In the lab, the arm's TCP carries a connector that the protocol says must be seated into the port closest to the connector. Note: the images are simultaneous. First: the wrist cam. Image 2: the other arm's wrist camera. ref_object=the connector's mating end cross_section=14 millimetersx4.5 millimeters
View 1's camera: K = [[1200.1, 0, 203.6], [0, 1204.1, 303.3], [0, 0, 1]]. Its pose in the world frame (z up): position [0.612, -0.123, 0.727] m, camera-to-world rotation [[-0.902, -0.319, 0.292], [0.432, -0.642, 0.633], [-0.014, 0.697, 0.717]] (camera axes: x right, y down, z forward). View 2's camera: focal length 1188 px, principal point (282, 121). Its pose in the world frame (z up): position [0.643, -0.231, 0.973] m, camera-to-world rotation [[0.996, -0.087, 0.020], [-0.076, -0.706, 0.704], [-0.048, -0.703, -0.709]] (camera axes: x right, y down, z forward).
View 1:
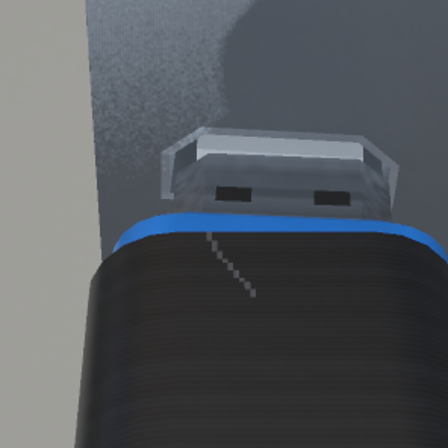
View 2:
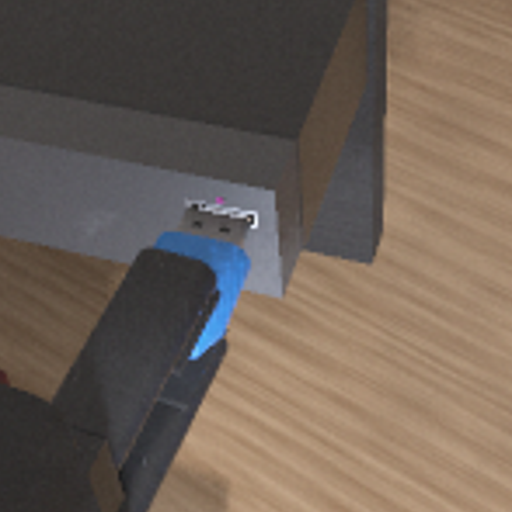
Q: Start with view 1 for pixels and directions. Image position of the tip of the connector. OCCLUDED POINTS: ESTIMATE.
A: (282, 180)
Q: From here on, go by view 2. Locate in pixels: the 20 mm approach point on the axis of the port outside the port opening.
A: (189, 288)
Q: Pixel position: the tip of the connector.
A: (219, 218)
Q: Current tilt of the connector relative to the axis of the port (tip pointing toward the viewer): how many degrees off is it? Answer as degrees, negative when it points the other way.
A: 0.5
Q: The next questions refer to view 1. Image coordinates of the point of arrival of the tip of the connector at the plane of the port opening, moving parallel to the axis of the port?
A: (282, 170)
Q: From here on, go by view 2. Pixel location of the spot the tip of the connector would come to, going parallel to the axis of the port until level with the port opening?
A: (221, 215)
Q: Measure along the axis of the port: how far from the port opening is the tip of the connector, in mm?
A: 1.0 mm
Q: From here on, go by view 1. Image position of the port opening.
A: (278, 168)
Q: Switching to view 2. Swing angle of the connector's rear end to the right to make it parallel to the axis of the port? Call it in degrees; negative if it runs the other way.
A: 0.2
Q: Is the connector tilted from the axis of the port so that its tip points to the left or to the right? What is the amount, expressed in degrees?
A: 0.2 degrees right
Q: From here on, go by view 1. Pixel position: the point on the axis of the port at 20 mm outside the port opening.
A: (269, 399)
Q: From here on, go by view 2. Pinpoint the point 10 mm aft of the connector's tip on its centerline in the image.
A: (203, 254)
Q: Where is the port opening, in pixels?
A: (222, 215)
